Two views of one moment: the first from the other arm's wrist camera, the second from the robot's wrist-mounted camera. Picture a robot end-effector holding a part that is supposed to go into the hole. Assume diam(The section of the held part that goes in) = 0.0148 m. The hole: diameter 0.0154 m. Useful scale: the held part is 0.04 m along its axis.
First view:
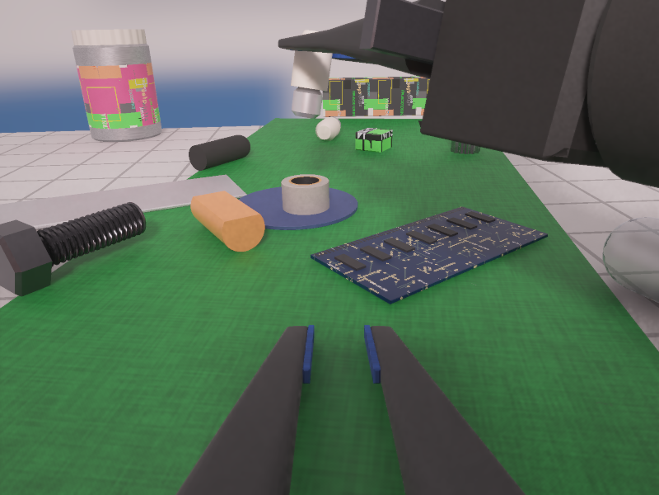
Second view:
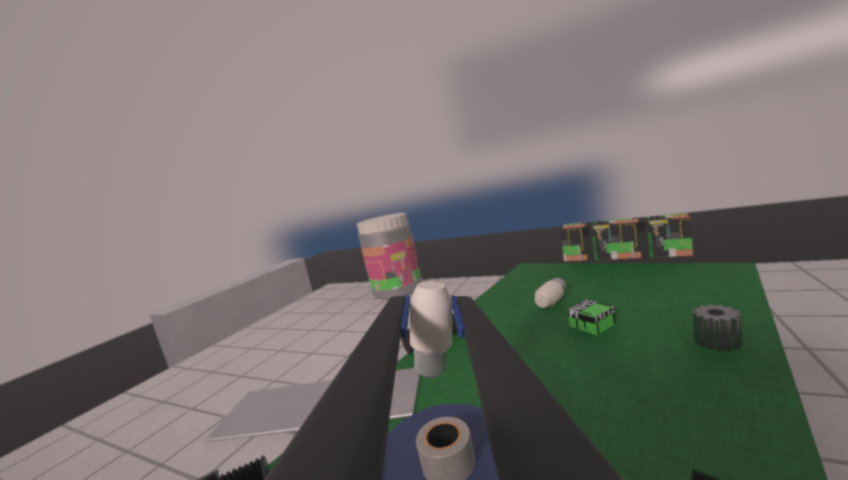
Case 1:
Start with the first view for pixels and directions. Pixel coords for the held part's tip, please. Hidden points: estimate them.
(305, 117)

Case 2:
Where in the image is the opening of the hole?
(305, 180)

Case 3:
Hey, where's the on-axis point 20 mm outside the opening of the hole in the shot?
(303, 143)

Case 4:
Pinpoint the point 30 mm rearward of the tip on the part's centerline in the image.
(313, 54)

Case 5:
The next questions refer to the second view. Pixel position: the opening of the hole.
(442, 435)

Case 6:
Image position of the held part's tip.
(430, 371)

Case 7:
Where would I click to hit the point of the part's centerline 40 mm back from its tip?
(431, 285)

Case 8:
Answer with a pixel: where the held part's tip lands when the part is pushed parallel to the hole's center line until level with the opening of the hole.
(445, 436)

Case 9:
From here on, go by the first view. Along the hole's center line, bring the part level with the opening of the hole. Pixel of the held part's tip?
(307, 180)

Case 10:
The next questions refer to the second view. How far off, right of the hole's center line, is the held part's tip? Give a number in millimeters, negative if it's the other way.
1.1

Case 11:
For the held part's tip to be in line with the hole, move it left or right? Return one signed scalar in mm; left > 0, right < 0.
1.1

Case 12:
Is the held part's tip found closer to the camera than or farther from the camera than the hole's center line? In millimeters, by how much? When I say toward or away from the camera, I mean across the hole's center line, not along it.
closer, 0.9 mm

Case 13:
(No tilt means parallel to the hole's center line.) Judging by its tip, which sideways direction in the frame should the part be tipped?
Right

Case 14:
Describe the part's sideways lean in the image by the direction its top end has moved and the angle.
Right, 12°
